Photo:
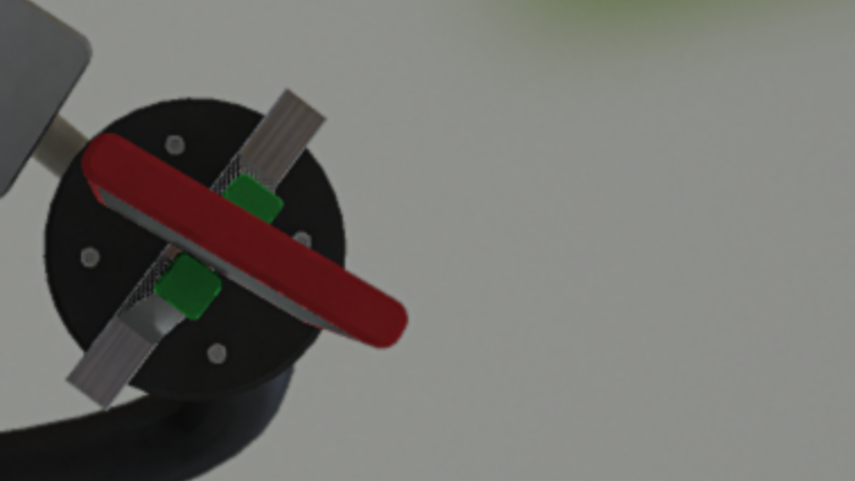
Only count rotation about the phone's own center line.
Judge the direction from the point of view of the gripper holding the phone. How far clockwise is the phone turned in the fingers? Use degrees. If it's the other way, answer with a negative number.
7
